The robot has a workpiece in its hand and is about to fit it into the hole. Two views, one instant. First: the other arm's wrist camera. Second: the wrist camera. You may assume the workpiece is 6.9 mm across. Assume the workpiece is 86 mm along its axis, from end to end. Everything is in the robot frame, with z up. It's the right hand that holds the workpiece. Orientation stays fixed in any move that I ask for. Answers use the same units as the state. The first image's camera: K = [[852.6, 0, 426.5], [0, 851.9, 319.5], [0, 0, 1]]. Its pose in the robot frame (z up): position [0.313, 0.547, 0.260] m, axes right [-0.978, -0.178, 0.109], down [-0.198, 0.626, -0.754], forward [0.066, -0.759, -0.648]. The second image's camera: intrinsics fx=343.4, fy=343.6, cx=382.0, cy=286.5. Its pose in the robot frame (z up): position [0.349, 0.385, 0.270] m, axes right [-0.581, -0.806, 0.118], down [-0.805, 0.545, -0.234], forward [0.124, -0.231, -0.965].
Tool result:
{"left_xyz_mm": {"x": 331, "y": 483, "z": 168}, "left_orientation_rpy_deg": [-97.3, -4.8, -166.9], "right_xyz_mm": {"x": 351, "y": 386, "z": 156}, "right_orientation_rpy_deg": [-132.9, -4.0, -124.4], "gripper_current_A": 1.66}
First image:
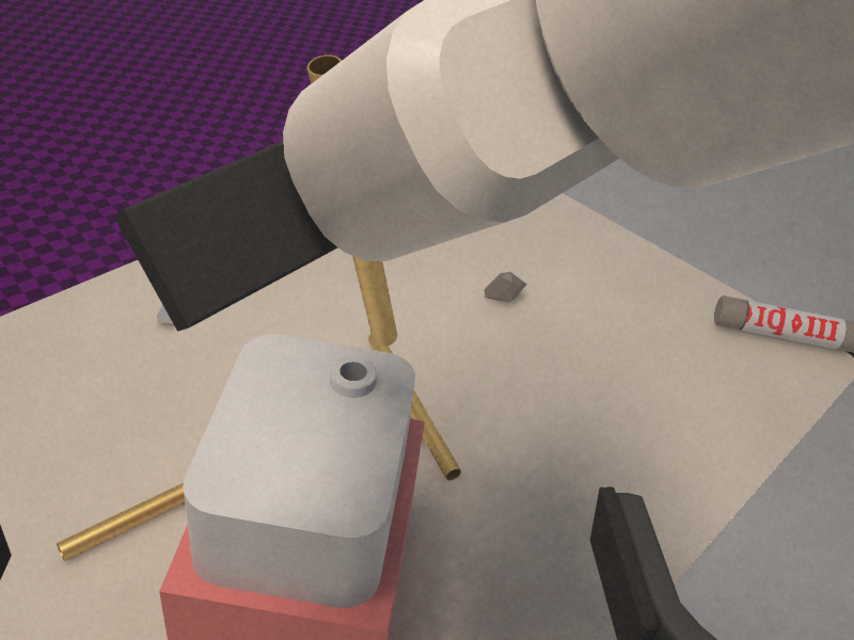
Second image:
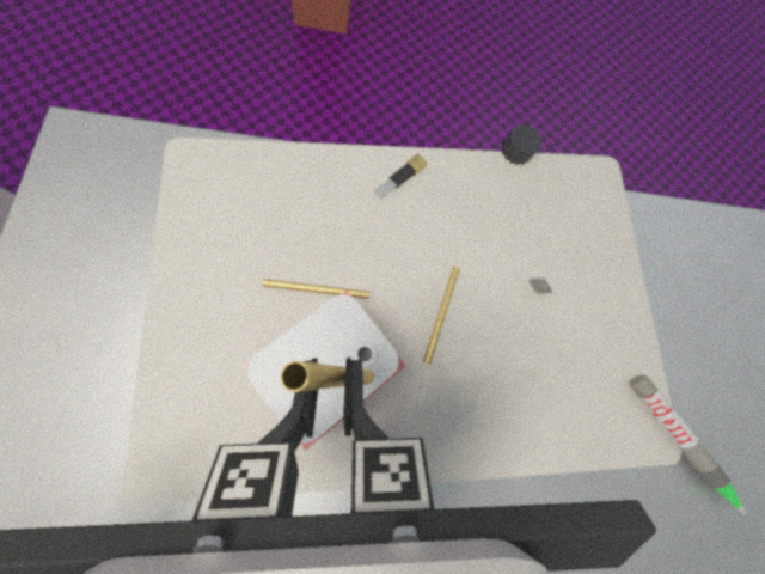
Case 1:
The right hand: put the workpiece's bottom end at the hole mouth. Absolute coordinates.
{"x": 360, "y": 379, "z": 134}
